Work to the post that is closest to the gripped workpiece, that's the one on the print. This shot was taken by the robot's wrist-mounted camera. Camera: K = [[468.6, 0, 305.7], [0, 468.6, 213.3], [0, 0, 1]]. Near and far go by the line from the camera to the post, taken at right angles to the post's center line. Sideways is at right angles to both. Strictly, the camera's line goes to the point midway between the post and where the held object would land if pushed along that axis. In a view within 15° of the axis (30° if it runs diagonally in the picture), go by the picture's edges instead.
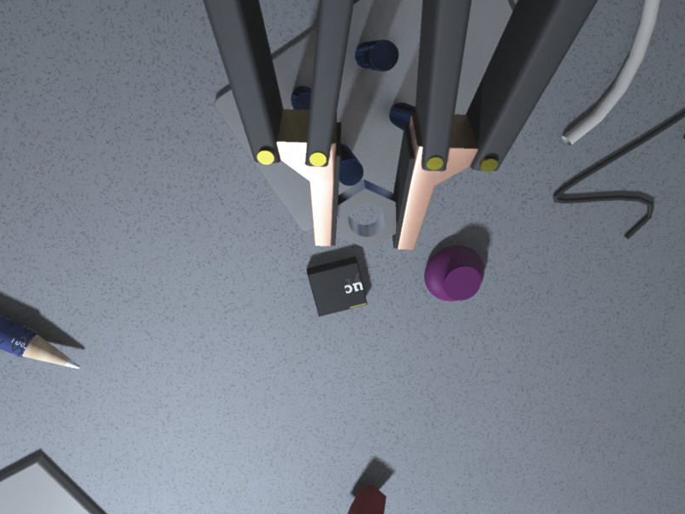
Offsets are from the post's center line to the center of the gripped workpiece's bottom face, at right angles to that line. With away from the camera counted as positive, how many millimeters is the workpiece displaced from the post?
3.6 mm
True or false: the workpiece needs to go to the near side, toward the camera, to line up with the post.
True
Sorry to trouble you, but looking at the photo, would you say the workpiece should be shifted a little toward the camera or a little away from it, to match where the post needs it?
toward
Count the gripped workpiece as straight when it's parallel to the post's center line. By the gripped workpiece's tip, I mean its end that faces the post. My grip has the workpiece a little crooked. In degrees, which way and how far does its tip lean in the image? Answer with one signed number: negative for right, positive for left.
-8°
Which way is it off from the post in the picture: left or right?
Left
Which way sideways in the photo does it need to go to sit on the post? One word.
right
